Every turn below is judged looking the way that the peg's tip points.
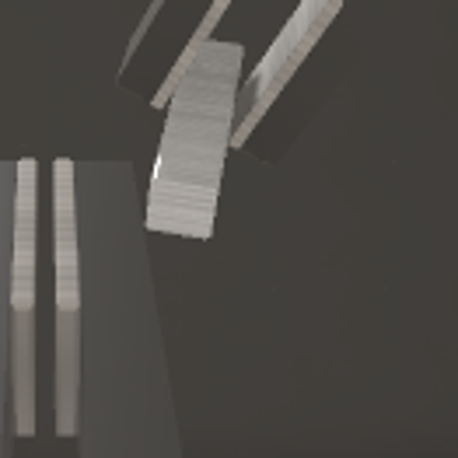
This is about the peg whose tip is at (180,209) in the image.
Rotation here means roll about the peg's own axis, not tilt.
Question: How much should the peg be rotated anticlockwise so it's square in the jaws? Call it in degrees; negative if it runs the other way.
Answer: 22
